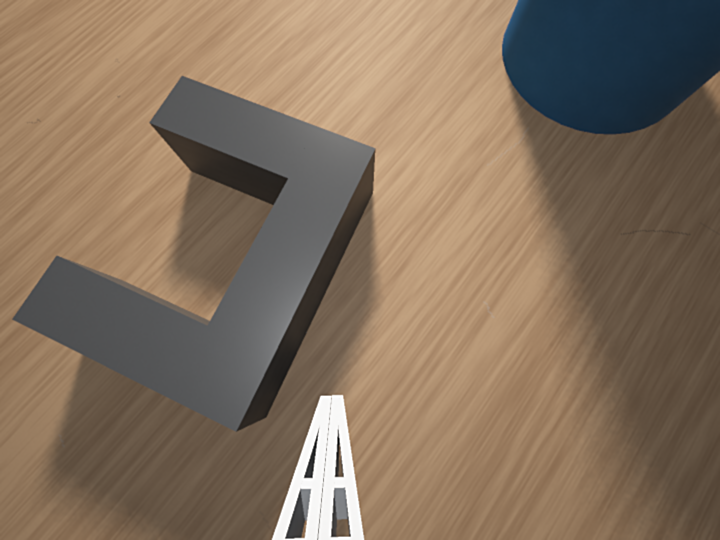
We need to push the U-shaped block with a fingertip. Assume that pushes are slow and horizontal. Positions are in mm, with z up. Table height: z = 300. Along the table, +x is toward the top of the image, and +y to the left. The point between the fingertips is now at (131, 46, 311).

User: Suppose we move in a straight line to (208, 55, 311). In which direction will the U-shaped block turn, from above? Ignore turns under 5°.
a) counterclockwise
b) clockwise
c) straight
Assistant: a

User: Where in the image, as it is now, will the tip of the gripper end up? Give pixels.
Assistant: (313, 180)
